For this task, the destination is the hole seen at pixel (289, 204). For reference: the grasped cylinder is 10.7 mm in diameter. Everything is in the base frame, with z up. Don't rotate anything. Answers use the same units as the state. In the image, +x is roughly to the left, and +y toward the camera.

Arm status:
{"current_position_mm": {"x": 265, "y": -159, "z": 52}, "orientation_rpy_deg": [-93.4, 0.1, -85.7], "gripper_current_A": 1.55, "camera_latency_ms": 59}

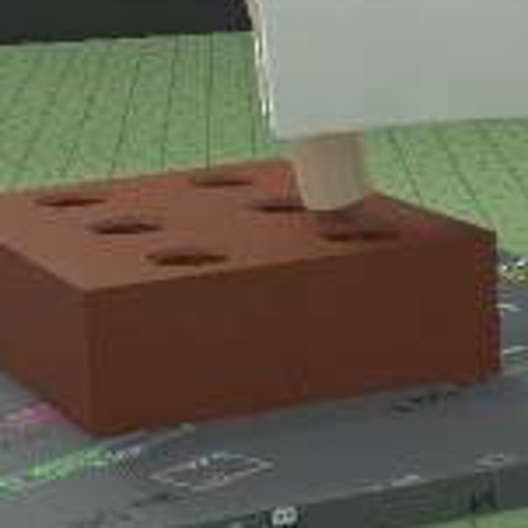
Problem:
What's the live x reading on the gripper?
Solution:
265 mm
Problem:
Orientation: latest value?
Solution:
[-93.4, 0.1, -85.7]
